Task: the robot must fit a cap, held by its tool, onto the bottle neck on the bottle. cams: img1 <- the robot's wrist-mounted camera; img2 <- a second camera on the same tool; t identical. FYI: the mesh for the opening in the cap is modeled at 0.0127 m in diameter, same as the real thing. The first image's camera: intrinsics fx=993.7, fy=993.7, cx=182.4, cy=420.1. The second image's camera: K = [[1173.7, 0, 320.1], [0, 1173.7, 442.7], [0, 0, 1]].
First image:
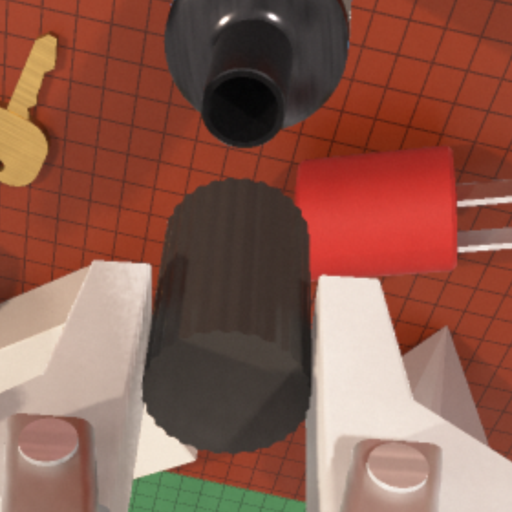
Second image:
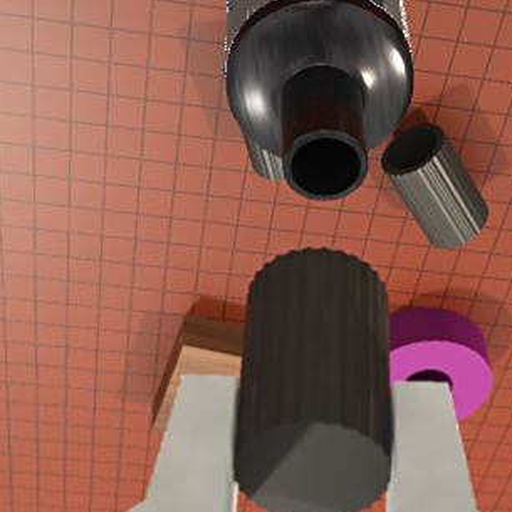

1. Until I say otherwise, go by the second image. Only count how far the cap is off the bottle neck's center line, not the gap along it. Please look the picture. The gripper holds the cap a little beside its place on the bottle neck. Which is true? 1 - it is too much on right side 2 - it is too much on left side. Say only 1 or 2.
2
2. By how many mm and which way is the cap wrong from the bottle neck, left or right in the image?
1.9 mm left
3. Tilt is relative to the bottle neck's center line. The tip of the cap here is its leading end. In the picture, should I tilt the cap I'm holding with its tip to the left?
Yes
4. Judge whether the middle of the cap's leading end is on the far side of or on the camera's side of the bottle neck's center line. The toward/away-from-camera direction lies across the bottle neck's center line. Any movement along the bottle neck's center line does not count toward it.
camera's side
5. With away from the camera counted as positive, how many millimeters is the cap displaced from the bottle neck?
-1.7 mm
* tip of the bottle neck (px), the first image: (243,110)
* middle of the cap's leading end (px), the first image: (237,240)
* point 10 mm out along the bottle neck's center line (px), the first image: (235,149)
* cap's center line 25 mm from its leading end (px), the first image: (226,392)
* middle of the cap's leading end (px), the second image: (317,301)
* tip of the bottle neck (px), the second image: (325,167)
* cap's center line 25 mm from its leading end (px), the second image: (312,470)
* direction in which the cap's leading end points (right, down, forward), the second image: [0.02, -0.77, 0.64]
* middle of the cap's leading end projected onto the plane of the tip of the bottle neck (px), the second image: (310,157)
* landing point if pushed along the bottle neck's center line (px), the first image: (257,122)
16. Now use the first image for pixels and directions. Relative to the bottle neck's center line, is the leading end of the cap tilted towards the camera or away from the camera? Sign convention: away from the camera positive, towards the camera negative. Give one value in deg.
0
